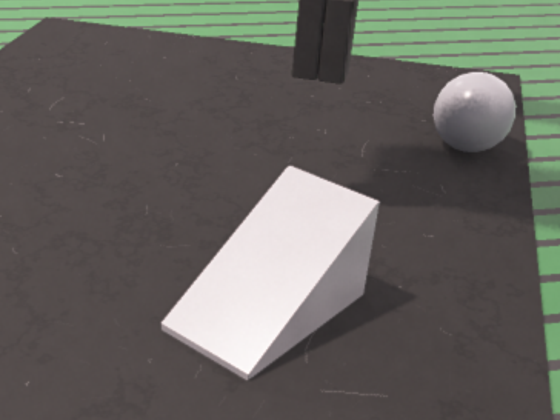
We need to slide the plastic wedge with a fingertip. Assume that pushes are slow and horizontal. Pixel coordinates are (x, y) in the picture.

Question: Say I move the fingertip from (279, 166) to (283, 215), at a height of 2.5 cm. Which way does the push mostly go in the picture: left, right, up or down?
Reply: down

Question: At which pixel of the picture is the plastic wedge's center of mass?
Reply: (285, 269)

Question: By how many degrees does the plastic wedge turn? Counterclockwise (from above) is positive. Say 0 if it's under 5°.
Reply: 0
